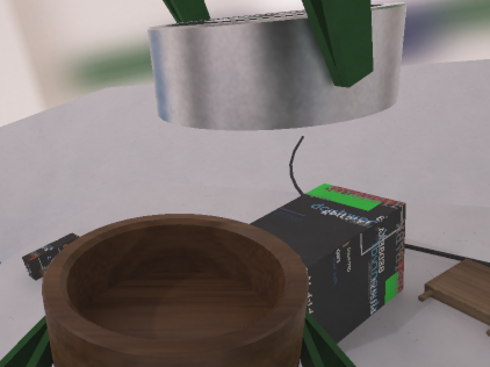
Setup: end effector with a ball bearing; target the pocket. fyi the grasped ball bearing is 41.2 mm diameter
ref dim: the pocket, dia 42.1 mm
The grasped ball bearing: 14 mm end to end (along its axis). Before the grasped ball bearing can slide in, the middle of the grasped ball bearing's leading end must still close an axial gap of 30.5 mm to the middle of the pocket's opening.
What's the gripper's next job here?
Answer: Swing the ball bearing's back end 5° to the right, pivoting on its leading end. Shift the ball bearing 17 mm to the left and 7 mm nearer to the camera. Then guide it straight in.
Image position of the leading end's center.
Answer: (272, 101)
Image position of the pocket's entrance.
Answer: (176, 265)
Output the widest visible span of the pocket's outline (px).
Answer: 219 px
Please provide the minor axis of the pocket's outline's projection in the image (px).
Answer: 115 px
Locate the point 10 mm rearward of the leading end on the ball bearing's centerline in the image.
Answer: (270, 41)
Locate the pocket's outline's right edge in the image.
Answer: (284, 269)
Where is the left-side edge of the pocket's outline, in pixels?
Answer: (71, 261)
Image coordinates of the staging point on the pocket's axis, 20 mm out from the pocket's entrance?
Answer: (174, 167)
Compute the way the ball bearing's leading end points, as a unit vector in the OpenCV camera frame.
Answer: [0.09, 0.91, 0.41]
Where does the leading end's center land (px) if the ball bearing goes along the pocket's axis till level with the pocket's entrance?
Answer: (261, 250)
